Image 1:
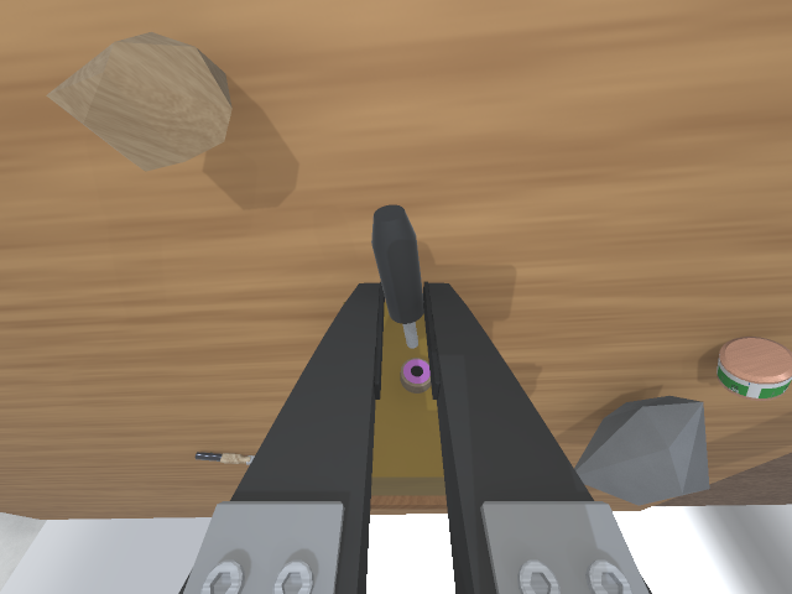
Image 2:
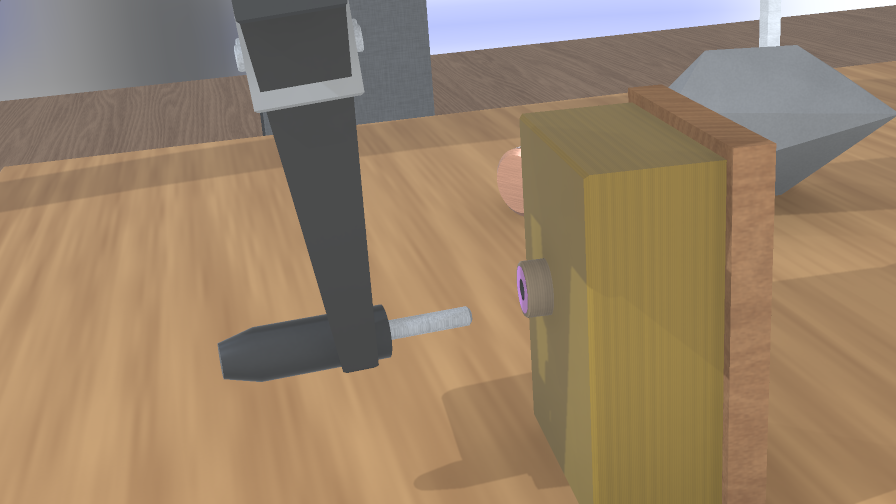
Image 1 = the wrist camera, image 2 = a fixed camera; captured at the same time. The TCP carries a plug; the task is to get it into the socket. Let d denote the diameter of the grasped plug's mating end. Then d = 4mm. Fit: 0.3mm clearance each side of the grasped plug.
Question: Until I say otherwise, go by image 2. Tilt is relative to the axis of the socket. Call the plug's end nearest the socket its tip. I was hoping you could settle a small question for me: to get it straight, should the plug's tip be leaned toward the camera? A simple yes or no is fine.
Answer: Yes
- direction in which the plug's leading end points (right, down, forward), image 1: [0.14, 0.69, 0.71]
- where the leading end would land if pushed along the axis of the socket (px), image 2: x=524, y=308
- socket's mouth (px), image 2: x=522, y=289
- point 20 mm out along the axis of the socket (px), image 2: x=426, y=301
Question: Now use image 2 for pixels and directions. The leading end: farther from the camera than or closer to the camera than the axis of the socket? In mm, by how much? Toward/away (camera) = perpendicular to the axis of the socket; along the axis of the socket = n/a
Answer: closer, 0.3 mm
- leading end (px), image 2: x=470, y=315
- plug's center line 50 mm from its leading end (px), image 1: x=389, y=216
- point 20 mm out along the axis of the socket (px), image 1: x=419, y=337
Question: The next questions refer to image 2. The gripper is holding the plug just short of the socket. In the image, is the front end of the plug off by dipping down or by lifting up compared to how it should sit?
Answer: up
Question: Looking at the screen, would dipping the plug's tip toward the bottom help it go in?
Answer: Yes
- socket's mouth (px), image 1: x=416, y=371
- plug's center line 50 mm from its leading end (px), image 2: x=225, y=360
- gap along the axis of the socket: 11.5 mm
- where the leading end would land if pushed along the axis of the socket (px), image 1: x=411, y=362
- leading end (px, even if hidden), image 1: x=412, y=344
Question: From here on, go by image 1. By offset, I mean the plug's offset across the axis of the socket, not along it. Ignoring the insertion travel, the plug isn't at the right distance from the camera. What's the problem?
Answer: It's too far from the camera.
